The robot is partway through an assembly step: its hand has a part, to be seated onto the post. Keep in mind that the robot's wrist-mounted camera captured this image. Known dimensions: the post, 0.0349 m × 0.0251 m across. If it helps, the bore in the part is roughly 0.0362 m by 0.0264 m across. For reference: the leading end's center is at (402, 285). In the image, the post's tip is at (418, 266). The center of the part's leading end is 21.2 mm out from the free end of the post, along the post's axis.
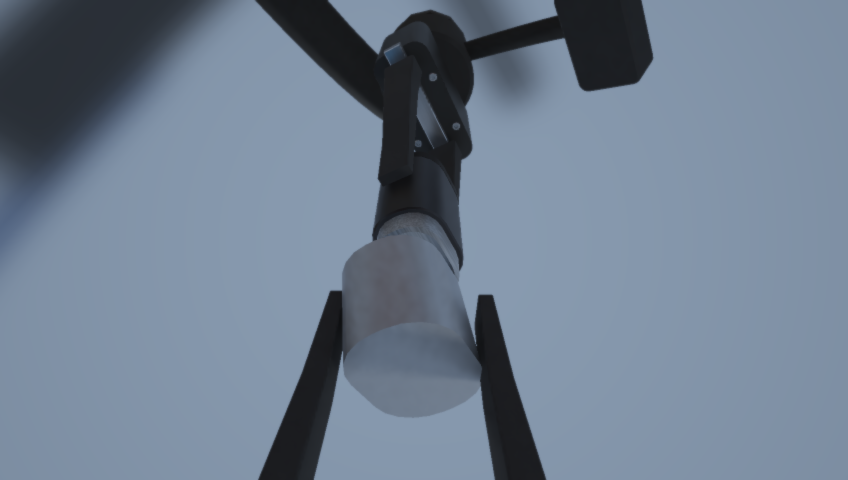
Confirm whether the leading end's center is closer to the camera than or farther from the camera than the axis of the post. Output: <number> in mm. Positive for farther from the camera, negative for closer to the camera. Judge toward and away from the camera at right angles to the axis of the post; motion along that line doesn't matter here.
-9.6

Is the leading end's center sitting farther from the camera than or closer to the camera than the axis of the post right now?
Closer

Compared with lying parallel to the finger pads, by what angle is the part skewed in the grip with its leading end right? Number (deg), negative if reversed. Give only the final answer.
-9

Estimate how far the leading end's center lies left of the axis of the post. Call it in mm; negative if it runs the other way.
4.8

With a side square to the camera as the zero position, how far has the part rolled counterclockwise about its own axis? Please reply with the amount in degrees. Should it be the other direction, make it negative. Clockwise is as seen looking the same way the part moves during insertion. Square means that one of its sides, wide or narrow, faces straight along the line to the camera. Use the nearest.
21

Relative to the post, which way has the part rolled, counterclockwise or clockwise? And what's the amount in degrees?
Clockwise, 1°

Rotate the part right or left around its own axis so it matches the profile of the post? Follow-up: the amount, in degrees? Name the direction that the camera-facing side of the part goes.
Left, 1°

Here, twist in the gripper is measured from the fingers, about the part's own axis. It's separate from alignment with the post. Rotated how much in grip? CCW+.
+27°

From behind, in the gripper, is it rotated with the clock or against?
against

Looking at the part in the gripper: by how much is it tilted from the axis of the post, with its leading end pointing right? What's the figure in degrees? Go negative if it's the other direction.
-9

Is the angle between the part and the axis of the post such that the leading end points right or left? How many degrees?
Left, 9°
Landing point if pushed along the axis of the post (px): (405, 244)
